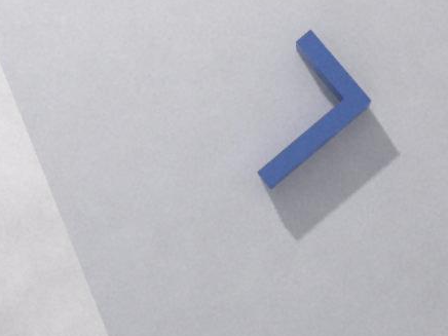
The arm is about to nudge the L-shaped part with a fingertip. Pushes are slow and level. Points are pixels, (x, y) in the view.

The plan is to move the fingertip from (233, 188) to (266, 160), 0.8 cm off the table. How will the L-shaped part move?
It slides along with almost no turn.
